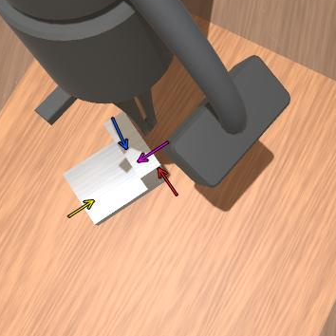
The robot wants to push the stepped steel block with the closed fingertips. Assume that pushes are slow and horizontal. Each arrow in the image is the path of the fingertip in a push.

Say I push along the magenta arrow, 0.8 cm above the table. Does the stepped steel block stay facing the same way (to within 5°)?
Yes.

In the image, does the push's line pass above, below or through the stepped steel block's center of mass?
Through it

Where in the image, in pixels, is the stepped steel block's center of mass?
[125, 165]

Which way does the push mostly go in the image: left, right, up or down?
left

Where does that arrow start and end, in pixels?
From [167, 142] to [138, 161]
